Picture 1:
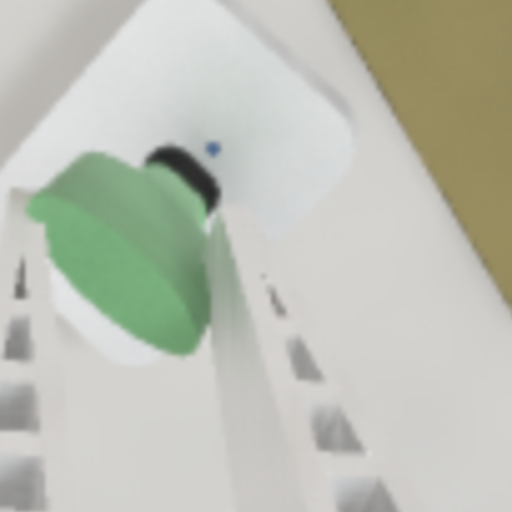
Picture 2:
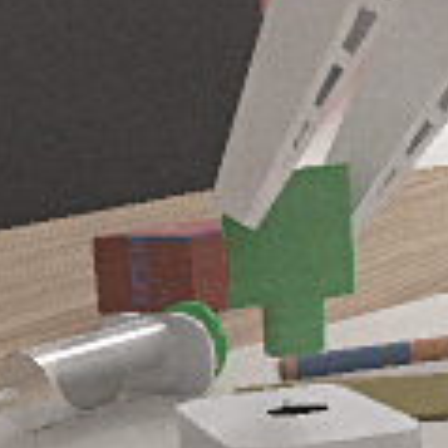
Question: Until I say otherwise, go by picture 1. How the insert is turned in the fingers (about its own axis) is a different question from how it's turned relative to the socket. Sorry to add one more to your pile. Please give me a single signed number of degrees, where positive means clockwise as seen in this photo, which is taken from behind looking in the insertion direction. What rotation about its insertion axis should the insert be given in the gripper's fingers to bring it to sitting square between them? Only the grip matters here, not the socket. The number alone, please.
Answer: -34
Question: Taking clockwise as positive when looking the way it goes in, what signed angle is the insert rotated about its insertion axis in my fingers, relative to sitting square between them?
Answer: 34°
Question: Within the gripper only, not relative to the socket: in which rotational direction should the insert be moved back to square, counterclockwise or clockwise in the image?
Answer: Counterclockwise
